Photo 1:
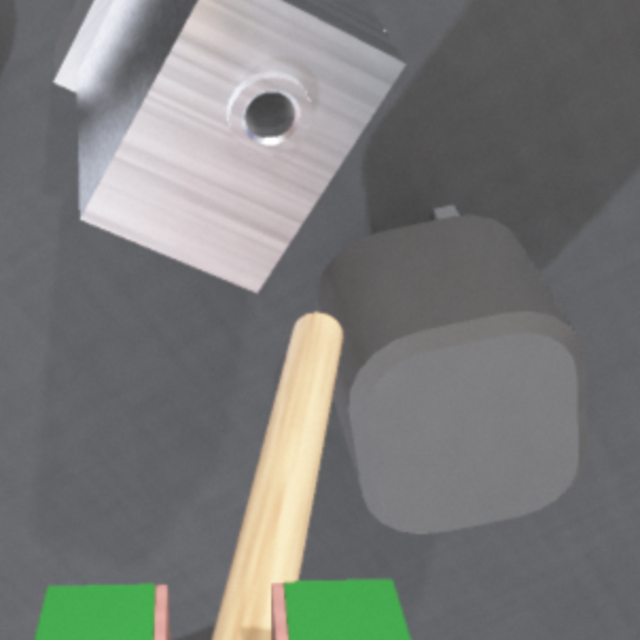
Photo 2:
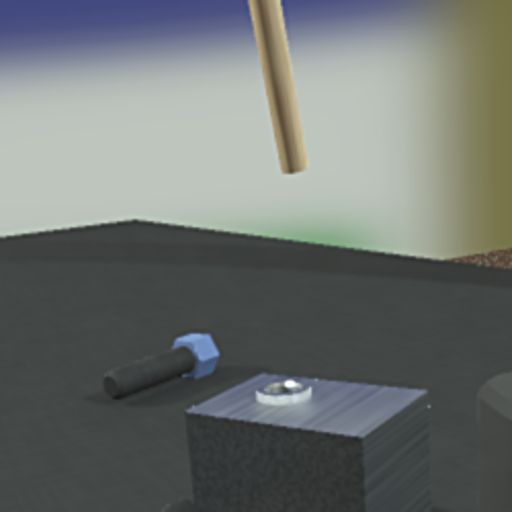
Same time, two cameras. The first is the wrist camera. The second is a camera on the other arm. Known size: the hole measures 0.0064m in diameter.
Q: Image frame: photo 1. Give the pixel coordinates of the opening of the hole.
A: (270, 117)
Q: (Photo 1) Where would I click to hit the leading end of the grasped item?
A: (317, 335)
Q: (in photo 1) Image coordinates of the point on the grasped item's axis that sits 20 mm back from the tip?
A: (292, 446)
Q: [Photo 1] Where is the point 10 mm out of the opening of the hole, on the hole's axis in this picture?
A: (282, 152)
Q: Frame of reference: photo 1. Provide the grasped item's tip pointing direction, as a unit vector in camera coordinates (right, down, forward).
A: [0.20, -0.47, 0.86]
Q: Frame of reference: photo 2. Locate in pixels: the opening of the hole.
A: (283, 387)
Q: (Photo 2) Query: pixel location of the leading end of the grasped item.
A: (295, 168)
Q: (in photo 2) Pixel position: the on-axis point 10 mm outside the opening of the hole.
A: (279, 337)
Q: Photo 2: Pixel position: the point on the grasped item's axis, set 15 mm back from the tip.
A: (279, 83)
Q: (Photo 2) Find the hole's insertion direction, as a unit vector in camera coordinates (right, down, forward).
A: [0.09, 0.96, 0.27]
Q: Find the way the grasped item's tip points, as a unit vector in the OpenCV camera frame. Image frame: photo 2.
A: [0.23, 0.83, 0.50]
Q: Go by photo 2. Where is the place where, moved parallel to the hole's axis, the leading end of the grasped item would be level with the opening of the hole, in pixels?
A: (309, 387)
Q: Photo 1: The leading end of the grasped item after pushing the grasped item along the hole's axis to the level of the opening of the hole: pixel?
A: (261, 153)
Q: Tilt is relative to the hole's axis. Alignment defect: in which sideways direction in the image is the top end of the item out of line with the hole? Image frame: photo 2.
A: Left
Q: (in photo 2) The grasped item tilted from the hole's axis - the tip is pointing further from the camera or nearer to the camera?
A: further
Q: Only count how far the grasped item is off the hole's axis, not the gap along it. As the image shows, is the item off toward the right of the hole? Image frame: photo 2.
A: Yes
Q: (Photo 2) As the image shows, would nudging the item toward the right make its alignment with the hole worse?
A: Yes
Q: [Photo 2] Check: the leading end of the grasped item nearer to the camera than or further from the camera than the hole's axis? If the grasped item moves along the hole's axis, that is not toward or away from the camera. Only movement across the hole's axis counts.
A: nearer
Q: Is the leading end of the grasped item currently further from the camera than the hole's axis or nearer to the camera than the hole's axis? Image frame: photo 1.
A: further
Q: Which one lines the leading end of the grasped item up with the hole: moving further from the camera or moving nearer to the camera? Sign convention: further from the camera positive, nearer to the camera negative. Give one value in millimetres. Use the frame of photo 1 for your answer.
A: -4
